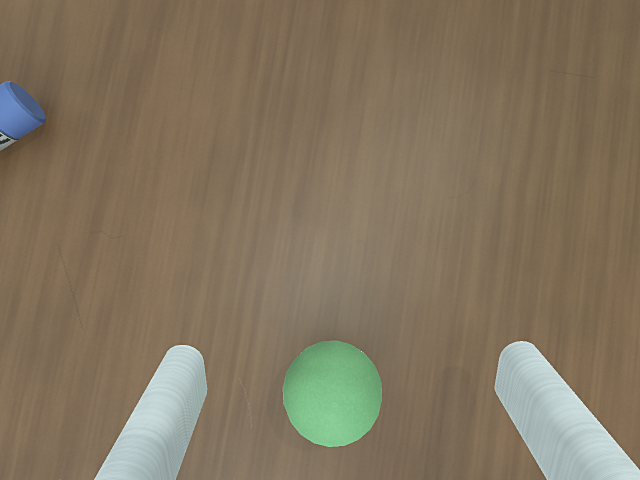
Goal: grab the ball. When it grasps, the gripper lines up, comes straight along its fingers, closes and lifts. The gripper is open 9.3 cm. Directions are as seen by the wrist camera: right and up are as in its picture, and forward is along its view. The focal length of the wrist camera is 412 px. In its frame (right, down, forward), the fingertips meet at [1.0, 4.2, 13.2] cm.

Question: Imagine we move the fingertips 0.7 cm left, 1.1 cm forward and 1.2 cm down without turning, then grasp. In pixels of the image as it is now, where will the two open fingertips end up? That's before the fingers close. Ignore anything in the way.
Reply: [195, 397] and [462, 394]

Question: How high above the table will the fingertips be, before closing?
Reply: 2.0 cm

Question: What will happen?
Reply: It's held firmly, and lifts cleanly.
